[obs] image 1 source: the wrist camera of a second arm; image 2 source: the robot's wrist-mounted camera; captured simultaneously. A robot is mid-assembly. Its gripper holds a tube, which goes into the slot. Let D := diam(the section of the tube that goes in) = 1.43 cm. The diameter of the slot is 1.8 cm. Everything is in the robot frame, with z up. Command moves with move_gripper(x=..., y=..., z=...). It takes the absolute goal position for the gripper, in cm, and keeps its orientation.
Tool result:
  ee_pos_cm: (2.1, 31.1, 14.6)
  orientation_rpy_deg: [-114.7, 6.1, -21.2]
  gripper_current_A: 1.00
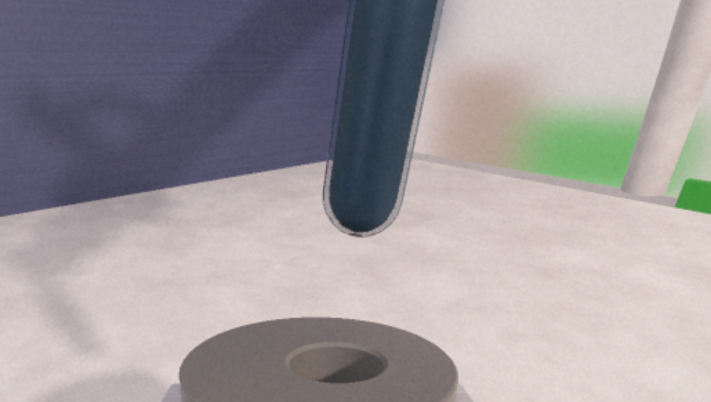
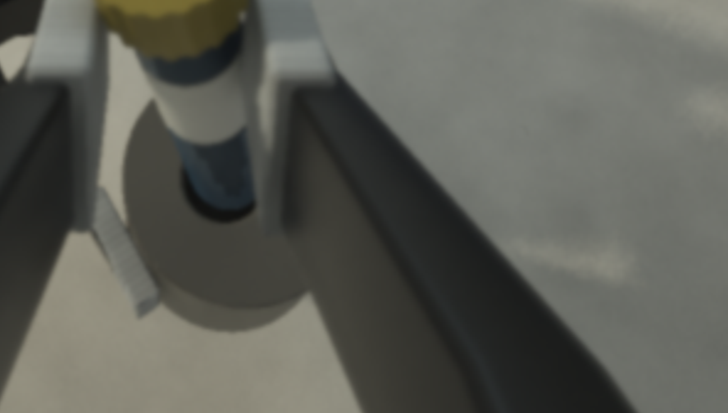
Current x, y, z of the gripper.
(2.1, 31.1, 14.6)
